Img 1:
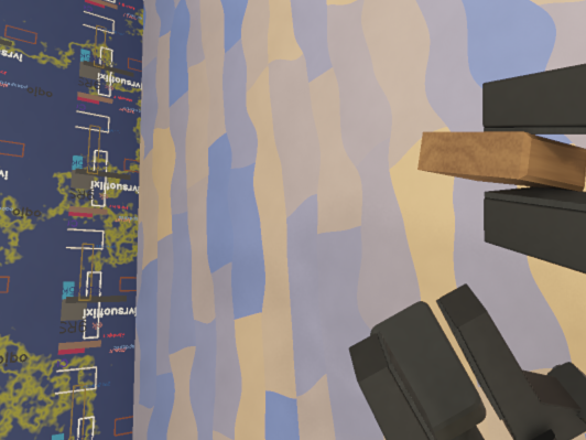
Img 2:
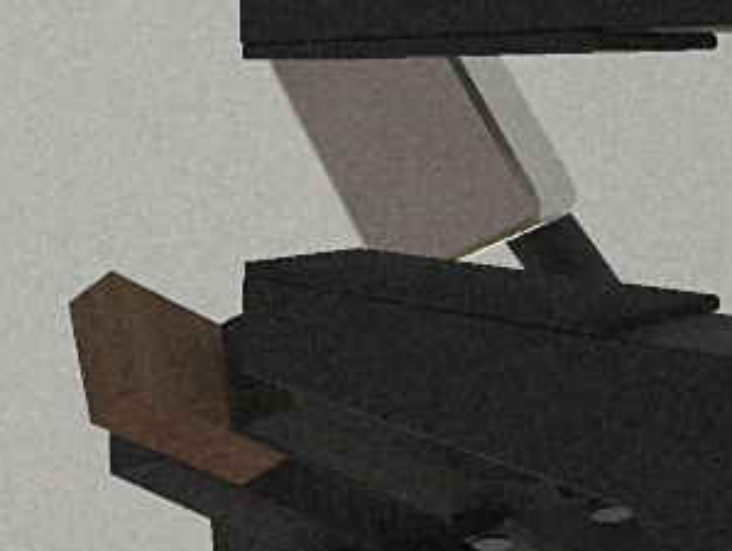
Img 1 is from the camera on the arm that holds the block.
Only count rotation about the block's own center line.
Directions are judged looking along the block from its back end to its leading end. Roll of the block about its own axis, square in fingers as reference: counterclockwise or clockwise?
clockwise
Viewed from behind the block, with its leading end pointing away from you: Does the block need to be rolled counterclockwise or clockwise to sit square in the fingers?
counterclockwise
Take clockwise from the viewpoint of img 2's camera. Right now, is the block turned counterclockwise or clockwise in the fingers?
counterclockwise
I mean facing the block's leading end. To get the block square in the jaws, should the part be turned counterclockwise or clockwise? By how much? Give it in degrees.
clockwise, 11.2°
